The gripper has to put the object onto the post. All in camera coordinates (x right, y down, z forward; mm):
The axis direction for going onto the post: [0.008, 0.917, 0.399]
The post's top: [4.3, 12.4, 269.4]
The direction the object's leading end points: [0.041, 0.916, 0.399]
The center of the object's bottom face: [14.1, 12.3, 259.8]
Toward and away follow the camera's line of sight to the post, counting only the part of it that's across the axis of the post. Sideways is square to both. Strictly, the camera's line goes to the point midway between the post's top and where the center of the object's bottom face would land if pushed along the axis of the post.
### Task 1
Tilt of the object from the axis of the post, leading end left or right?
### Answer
right
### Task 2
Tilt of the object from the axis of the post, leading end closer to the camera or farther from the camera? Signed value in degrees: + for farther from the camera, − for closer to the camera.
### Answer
0
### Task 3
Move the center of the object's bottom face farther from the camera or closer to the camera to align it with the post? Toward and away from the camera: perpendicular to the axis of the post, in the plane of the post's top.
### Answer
farther
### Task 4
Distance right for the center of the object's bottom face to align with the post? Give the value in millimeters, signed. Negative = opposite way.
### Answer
-10.1
